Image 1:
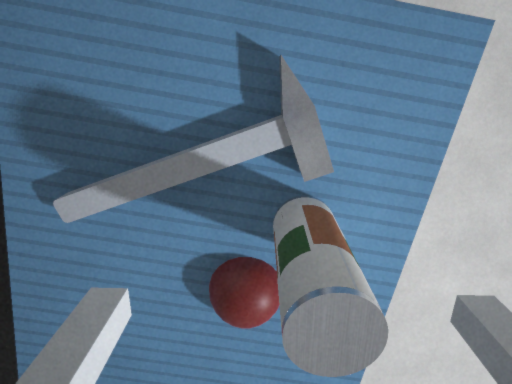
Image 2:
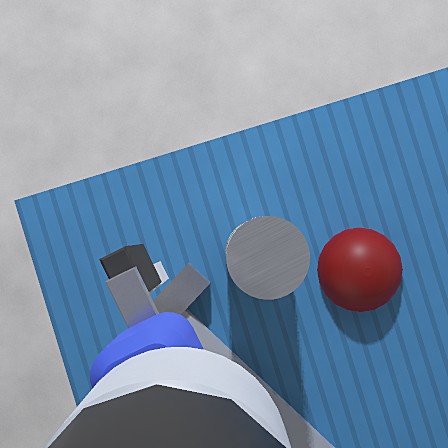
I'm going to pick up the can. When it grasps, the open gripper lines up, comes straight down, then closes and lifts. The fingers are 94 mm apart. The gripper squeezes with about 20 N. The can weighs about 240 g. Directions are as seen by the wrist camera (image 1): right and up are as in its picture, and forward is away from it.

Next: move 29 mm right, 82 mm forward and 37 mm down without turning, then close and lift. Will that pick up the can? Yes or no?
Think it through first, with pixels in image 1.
Open fingertips: (242, 320) and (418, 323)
Their height above the table: 123 mm
Way in: clear.
The fingers overlap it by 11 mm from their tips.
Width at the pads: 52 mm
Once gripped, the pads press on it head-on.
Weight: about 240 g
Center of mass: (314, 265), 1 mm horizontally from the middle of where it's gripped
The pads can hold that.
Answer: Yes

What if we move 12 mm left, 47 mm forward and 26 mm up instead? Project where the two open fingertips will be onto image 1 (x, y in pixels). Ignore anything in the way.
(142, 206) and (361, 210)

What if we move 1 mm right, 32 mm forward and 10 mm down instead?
(164, 301) and (408, 306)
